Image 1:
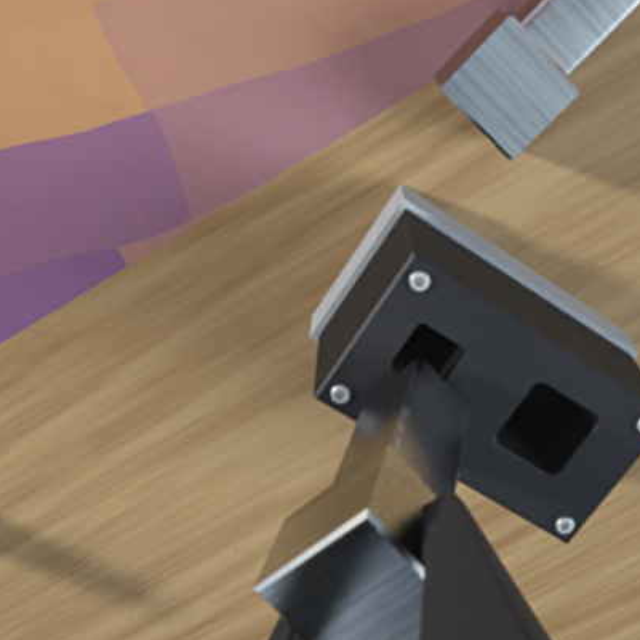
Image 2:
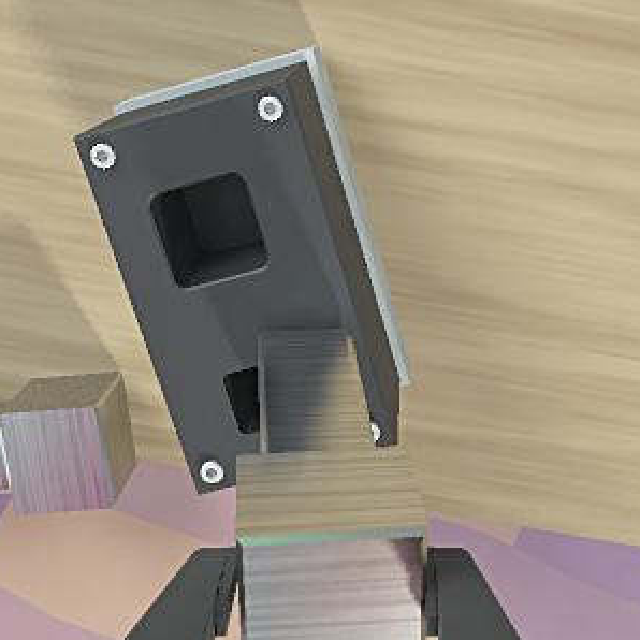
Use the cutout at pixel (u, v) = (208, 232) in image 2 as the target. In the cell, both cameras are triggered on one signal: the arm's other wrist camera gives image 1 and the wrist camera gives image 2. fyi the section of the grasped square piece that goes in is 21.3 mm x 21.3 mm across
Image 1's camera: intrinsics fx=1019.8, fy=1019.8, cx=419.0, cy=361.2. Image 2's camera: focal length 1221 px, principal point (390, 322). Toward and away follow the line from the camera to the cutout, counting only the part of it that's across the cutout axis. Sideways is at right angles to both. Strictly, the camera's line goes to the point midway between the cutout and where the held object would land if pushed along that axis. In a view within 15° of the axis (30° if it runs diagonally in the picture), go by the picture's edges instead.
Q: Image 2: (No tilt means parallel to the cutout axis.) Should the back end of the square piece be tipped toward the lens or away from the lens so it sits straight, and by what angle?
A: Toward the lens, 3°
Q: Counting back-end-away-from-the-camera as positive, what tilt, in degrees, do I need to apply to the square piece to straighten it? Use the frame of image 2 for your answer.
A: -3 degrees
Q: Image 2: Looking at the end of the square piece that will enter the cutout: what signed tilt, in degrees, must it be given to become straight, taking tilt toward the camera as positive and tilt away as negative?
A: -3°
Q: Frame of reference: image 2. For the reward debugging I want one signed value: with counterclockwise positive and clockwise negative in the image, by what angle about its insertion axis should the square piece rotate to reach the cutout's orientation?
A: 16°
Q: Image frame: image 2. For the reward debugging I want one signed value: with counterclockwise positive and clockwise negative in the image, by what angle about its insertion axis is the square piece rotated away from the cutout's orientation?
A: -16°
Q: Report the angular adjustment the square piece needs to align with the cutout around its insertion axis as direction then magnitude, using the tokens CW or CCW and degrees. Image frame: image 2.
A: CCW 16
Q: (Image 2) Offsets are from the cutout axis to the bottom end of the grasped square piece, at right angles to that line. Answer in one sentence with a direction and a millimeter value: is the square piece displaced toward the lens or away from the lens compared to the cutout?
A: It is displaced 19 mm away from the lens.
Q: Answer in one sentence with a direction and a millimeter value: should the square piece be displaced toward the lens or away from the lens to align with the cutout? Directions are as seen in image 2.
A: It should be displaced 19 mm toward the lens.
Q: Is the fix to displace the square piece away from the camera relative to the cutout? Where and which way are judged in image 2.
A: No
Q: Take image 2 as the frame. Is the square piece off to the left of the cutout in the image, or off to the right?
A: It's off to the right.
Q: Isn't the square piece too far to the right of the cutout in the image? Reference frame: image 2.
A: Yes
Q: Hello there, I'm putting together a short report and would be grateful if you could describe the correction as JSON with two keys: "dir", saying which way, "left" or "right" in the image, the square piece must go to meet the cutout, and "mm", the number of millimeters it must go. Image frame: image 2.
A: {"dir": "left", "mm": 33}
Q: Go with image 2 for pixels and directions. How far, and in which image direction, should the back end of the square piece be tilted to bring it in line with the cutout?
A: 10° to the left
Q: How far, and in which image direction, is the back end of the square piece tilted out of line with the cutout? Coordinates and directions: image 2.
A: 10° to the right
